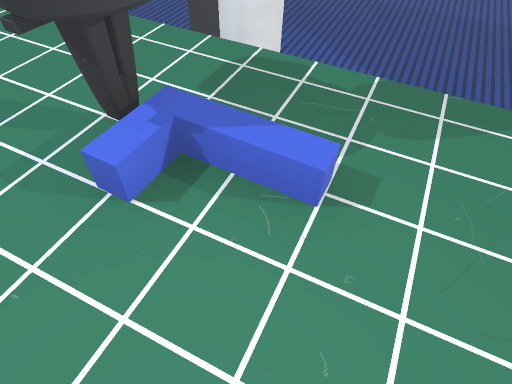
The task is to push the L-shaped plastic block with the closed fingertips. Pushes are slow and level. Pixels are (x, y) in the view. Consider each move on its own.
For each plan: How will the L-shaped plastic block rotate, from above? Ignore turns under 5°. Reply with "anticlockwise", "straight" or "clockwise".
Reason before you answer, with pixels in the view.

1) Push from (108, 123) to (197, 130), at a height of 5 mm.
Center of mass: (208, 144)
Looking along the push, its line passes 25 mm left of the center of mass.
Pushing on the left turns it clockwise.
Answer: clockwise

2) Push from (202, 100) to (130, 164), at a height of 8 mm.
Center of mass: (208, 144)
Looking along the push, its line passes 34 mm right of the center of mass.
Pushing on the right turns it counterclockwise.
Answer: anticlockwise

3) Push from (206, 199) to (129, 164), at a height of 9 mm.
Center of mass: (208, 144)
Looking along the push, its line passes 33 mm left of the center of mass.
Pushing on the left turns it clockwise.
Answer: clockwise

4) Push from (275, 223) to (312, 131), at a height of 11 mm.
Center of mass: (208, 144)
Looking along the push, its line passes 56 mm right of the center of mass.
Pushing on the right turns it counterclockwise.
Answer: anticlockwise

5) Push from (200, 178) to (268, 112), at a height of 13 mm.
Center of mass: (208, 144)
Looking along the push, its line passes 13 mm right of the center of mass.
Pushing on the right turns it counterclockwise.
Answer: anticlockwise
